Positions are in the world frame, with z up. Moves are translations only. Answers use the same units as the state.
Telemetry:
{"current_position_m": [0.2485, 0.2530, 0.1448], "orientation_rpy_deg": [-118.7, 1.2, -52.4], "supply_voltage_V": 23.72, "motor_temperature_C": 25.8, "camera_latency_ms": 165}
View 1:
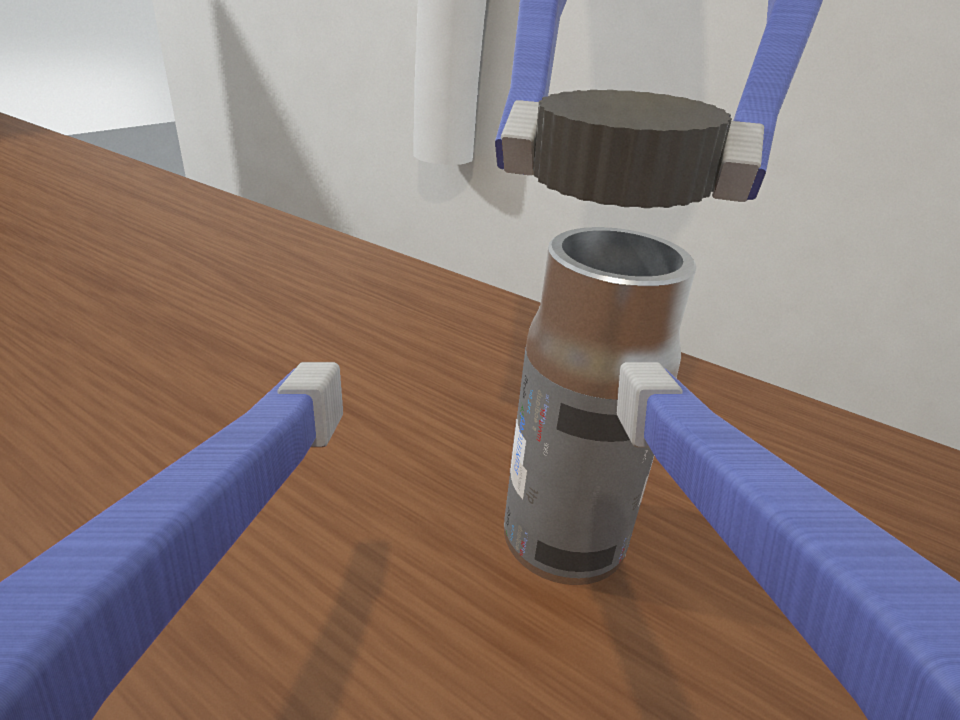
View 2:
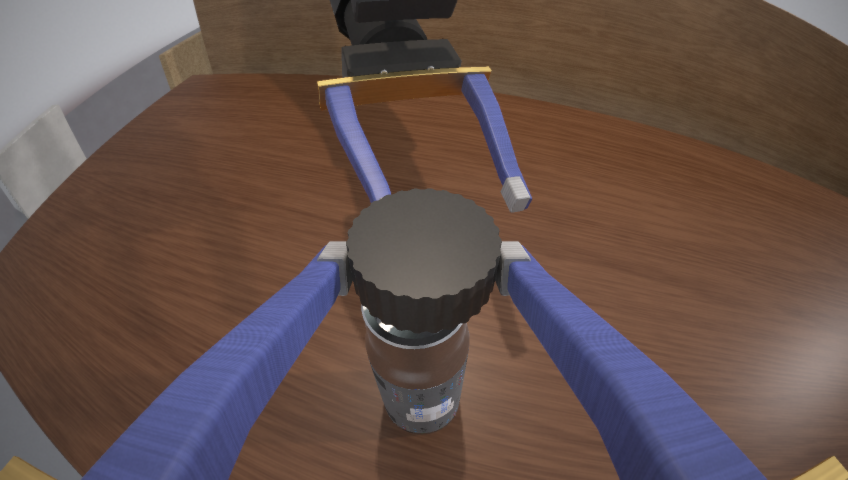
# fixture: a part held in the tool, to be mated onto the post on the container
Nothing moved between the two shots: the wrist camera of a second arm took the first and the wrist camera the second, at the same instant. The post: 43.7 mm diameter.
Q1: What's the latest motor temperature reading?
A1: 25.8 C

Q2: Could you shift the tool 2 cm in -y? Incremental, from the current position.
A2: [0.0000, -0.0200, 0.0000]

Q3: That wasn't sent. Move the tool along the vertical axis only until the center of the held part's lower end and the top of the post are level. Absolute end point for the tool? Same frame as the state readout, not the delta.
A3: [0.2485, 0.2530, 0.1240]
